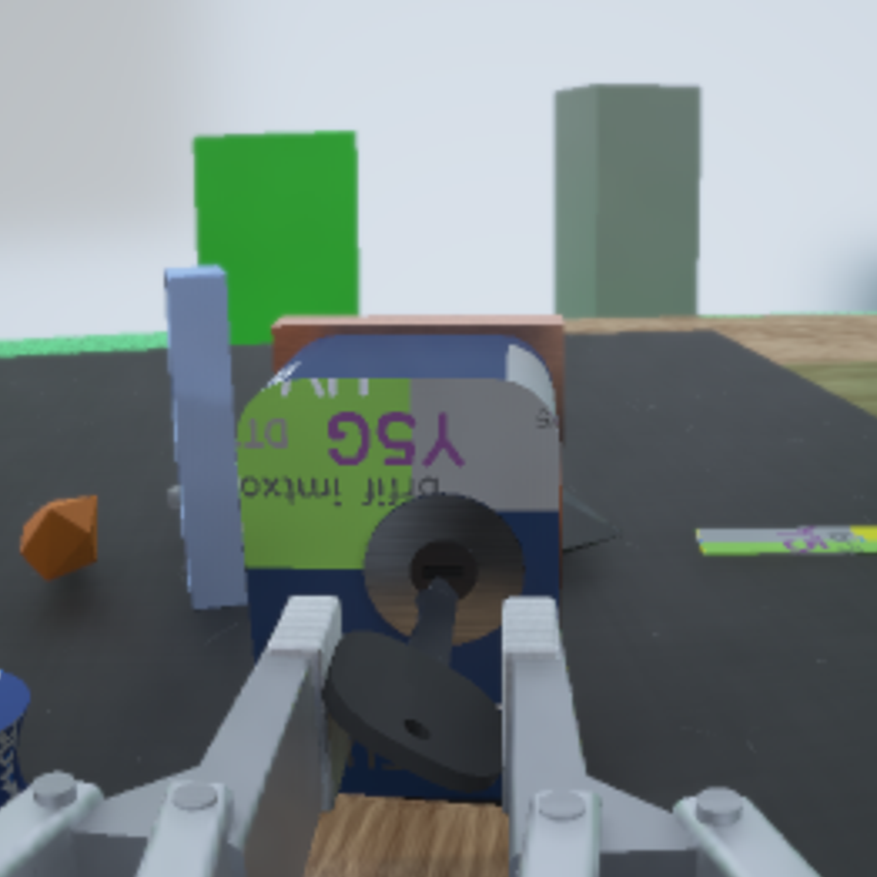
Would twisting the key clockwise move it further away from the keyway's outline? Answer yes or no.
Yes
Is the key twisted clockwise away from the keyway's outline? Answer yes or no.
Yes
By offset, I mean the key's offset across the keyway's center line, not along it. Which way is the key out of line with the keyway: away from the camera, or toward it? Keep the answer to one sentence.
It is out of line toward the camera.
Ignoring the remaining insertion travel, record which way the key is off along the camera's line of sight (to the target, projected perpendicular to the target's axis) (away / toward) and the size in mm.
Toward, 5.8 mm
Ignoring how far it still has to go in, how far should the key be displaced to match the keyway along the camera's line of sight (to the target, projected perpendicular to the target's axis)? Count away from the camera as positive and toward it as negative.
+5.8 mm
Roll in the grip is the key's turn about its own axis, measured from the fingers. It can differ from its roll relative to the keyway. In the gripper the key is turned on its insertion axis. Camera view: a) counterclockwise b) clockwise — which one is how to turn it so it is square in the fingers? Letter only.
a
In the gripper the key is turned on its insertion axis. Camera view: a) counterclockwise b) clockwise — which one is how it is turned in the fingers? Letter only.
b
